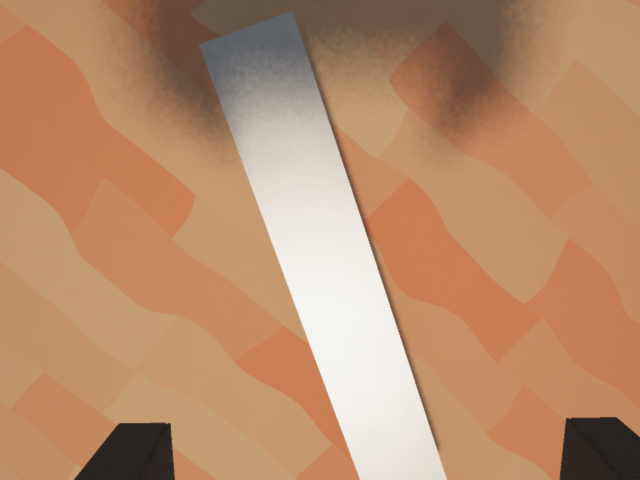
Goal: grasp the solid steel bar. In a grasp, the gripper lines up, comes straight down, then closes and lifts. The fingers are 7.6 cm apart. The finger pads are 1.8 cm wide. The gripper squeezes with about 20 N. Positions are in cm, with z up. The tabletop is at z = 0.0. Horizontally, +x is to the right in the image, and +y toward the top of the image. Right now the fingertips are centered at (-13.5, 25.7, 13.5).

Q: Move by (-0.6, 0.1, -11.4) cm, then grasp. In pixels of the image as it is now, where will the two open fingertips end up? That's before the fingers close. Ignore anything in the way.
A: (230, 282) and (419, 280)

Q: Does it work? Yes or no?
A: No

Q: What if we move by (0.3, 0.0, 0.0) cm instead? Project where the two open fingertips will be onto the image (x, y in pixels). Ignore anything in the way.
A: (188, 464) and (575, 459)

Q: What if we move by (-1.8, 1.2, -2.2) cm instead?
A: (114, 360) and (444, 357)
